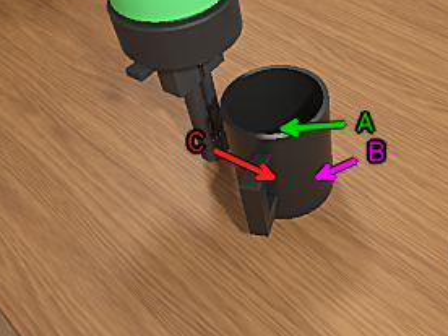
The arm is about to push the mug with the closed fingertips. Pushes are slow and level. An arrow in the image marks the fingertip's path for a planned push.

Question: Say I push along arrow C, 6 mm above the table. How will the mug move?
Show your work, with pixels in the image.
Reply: The push goes from (215, 150) to (271, 177).
In the image, it goes mostly right.
The center of mass is at (279, 155). Projected to the push's height, it's at (283, 182).
The push's line passes through the center of mass.
Pushing right, through the center of mass, slides it with almost no turn.
Answer: It slides along with almost no turn.
